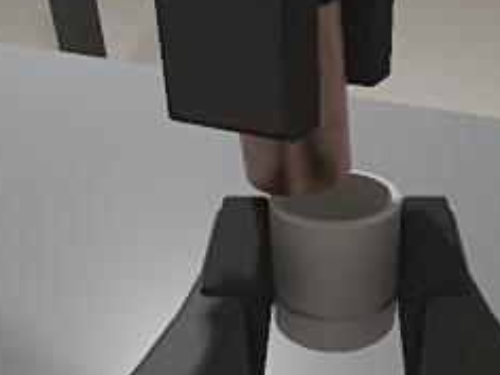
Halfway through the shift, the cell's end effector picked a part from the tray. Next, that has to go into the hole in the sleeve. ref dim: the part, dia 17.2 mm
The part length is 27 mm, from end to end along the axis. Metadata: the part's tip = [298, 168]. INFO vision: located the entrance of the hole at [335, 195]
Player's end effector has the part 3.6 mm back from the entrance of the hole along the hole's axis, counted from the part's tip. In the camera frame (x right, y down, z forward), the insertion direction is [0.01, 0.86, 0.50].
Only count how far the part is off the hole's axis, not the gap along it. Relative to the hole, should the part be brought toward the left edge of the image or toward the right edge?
It should be brought toward the right edge.
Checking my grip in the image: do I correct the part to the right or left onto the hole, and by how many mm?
Right, 5.8 mm
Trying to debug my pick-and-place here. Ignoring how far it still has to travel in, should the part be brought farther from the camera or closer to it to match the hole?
Closer
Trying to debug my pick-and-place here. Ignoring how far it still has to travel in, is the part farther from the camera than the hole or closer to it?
Farther
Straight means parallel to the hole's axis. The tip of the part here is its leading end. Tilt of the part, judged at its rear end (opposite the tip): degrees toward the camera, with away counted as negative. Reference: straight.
6°
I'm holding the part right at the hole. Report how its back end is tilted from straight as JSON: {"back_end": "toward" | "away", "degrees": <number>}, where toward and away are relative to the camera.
{"back_end": "toward", "degrees": 6}
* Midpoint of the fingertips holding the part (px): [288, 96]
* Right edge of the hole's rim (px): [391, 194]
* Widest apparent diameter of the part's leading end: 106 px
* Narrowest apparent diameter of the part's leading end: 53 px
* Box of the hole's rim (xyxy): [278, 171, 391, 221]
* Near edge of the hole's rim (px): [336, 221]
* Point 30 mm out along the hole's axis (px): [335, 2]
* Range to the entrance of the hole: 11.5 cm
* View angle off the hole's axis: 64°
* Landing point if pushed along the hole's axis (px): [299, 188]
